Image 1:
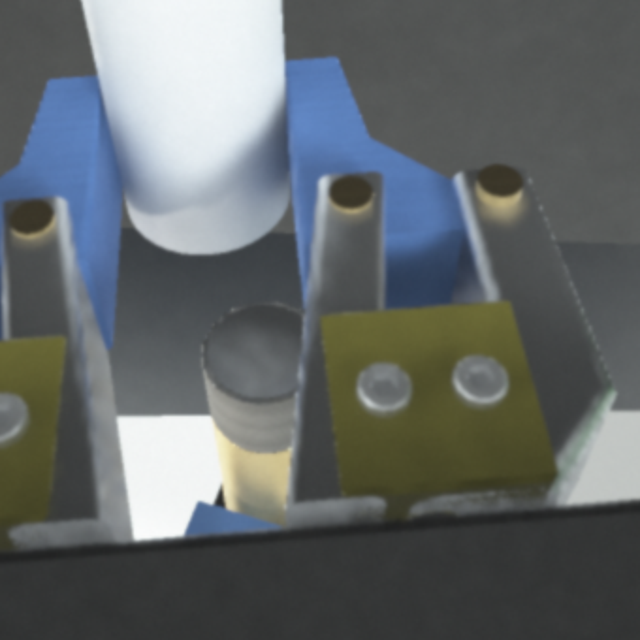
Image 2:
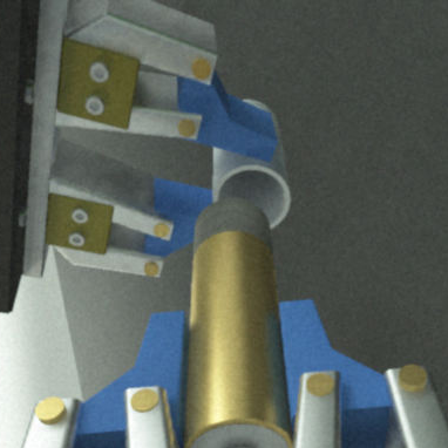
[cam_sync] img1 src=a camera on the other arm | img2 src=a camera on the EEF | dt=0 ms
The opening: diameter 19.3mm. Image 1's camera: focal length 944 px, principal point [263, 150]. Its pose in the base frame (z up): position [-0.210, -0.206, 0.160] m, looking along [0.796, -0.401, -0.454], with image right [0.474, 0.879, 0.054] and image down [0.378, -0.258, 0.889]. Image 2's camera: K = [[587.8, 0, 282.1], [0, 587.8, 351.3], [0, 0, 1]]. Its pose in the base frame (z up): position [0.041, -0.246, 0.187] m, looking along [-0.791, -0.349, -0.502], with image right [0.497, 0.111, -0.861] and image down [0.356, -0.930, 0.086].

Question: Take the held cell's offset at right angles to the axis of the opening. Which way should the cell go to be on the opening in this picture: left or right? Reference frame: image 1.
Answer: left
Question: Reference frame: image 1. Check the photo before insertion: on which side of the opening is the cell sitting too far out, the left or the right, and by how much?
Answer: The right, 5 mm
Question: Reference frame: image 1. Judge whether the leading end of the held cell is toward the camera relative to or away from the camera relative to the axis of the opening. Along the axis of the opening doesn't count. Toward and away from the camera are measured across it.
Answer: Toward
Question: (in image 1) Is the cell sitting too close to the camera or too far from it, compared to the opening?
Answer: Too close
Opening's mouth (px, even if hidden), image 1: [208, 192]
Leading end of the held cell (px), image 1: [263, 349]
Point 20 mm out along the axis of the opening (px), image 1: [221, 286]
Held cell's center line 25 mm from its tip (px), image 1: [271, 438]
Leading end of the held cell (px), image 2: [232, 230]
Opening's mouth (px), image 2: [251, 201]
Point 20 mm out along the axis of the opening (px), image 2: [254, 242]
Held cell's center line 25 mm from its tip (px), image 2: [234, 297]
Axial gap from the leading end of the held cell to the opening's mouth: 26 mm
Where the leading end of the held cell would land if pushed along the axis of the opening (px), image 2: [231, 176]
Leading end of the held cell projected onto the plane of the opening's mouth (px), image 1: [252, 231]
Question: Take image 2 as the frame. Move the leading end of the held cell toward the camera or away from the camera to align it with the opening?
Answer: Away
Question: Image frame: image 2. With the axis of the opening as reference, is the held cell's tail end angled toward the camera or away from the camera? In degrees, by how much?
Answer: 0°
